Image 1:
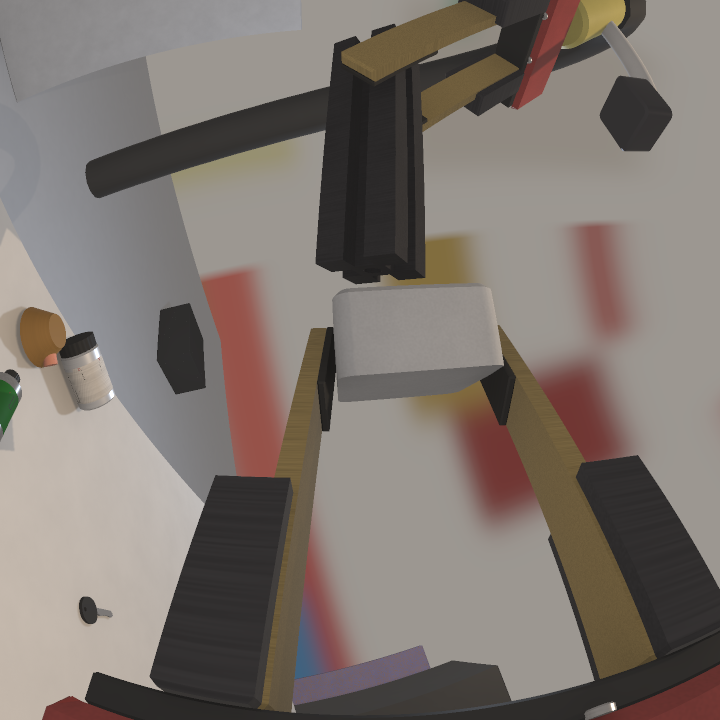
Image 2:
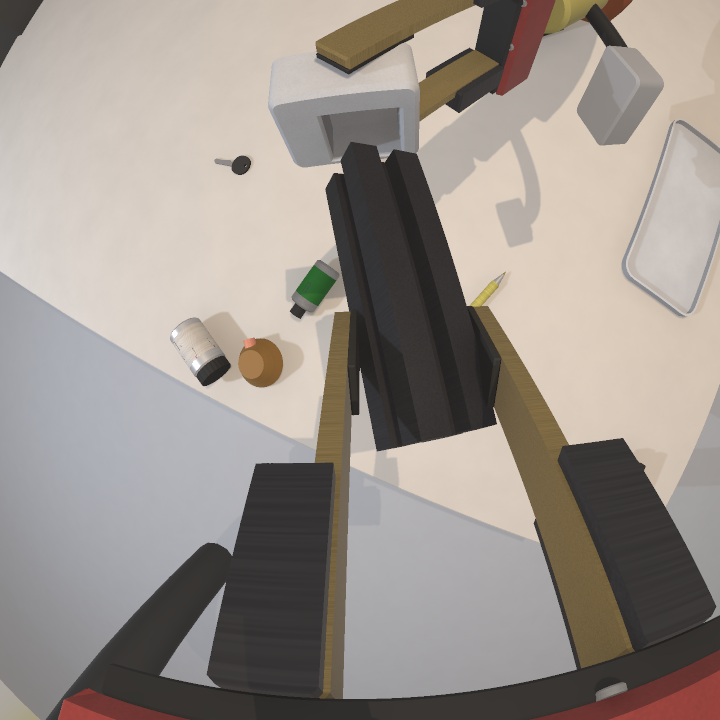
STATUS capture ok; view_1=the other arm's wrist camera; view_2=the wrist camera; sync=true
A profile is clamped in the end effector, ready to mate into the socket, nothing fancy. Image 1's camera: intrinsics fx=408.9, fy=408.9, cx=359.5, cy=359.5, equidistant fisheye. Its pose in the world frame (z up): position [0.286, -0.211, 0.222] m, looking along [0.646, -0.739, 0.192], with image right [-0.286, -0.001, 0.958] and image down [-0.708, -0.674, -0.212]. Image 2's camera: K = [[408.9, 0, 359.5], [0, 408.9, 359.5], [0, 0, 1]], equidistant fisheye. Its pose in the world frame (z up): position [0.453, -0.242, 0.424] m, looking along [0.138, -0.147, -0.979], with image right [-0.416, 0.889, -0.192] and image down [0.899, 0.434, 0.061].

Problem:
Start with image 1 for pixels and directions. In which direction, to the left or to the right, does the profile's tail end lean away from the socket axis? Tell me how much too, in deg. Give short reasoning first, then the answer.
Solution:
Tip at (372, 270)
50 mm back along its center line: (375, 154)
If it were straight, that would be at (361, 165)
The difference has a component of 15.7 px to the right
At about 2.45 px/mm, that's 15.7 / 2.45 = 6.4 mm
Its tail end leans asin(6.4 / 50) = 7° that way, so its tip points to the left
Final answer: right, 7°
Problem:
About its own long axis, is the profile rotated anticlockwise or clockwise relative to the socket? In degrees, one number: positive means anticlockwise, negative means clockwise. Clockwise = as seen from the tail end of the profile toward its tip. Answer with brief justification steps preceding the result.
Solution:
Across its tip, its midline runs from (337, 274) to (411, 266)
Matched to the socket, that would run from (331, 268) to (413, 273)
So it's rolled about 30° clockwise
Final answer: -30
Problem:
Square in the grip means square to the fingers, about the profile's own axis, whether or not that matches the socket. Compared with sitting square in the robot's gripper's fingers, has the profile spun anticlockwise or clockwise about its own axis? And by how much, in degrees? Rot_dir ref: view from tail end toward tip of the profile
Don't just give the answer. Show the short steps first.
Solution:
Across its tip, its midline runs from (337, 274) to (411, 266)
Square in the fingers, that would run from (331, 269) to (414, 272)
So it's rolled about 26° clockwise
Final answer: clockwise, 26°
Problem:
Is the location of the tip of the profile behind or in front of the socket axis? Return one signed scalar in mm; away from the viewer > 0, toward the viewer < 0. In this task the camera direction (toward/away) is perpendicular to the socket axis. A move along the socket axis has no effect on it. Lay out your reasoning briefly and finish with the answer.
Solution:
Image 1: tip at (372, 270), socket at (392, 309)
Image 2: tip at (369, 171), socket at (364, 136)
Let g be the gap along the axis, d the offset away from image 1's camera, and s the offset to the right in image 1
s ≈ -5.5 mm
In image 1 it looks 15.0 mm out along the axis: 0.94 g - 0.33 d - 0.01 s = 15.0
In image 2 it looks 1.4 mm across the axis (right is positive): -1.0 d + 0.08 s = 1.4
Solving: g = 15.3 mm, d = -1.8 mm
Final answer: -1.8
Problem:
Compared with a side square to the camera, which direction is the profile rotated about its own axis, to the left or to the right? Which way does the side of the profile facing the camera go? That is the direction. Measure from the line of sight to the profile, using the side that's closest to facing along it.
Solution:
left
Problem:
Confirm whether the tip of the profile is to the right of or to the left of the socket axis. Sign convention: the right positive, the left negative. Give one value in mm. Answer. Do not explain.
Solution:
-5.5
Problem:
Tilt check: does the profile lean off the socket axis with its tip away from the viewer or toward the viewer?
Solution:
away
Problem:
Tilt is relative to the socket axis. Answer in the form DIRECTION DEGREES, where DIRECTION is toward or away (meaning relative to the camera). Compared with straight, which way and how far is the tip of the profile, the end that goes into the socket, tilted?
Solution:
away 8
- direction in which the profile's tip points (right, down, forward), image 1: [-0.03, 1.00, -0.08]
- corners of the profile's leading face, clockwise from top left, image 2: (350, 141), (416, 153), (385, 195), (325, 189)
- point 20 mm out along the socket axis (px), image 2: (366, 173)
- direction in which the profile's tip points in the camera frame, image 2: [-0.19, -0.95, 0.24]
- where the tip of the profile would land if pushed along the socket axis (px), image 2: (367, 143)
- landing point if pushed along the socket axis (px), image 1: (376, 309)
